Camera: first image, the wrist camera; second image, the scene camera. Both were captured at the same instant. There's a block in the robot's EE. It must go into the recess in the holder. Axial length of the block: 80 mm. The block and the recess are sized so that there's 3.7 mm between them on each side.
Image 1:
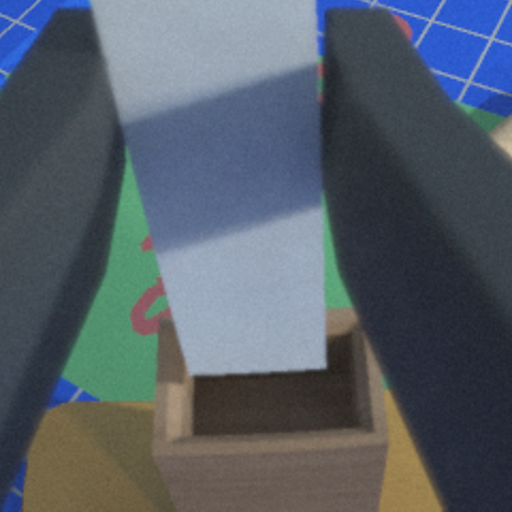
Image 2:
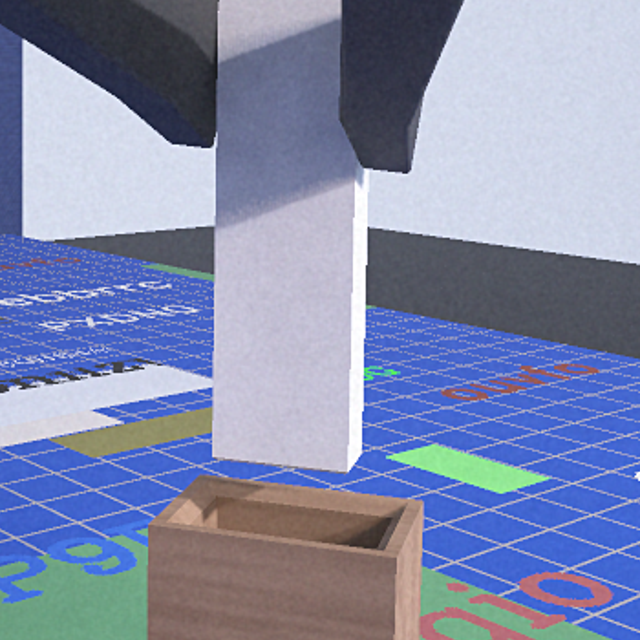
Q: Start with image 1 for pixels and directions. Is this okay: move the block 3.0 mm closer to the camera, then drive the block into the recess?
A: Yes. It's already straight, so go ahead.
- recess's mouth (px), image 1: (268,380)
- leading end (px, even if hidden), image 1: (256,344)
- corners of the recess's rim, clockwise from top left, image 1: (182,336), (351,327), (360,423), (179,432)
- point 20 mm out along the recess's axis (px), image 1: (260,321)
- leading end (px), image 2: (287,458)
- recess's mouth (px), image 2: (289,512)
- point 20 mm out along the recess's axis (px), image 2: (292,381)
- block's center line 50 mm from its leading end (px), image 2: (293,129)
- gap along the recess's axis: 7.4 mm
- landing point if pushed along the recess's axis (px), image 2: (286,505)
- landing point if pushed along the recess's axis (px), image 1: (259,365)
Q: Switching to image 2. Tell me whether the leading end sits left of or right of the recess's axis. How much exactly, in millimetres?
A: left, 0.6 mm
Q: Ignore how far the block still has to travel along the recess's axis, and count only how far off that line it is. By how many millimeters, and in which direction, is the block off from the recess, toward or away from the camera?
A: 3.1 mm away from the camera
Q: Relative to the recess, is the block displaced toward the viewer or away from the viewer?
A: Away from the viewer
